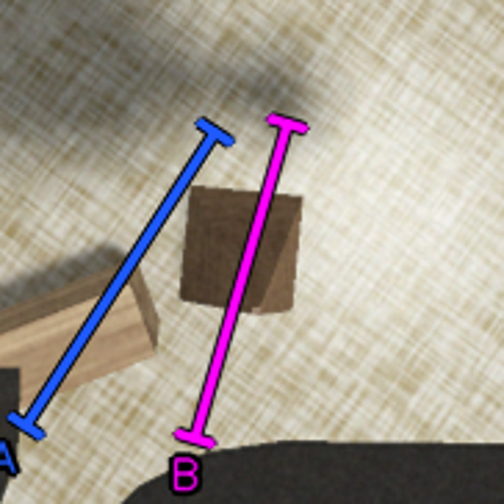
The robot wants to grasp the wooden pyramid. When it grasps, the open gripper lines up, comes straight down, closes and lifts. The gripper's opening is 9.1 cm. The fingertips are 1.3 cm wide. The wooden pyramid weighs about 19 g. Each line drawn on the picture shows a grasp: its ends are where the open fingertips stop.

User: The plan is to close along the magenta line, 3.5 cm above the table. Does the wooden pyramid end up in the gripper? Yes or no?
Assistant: Yes
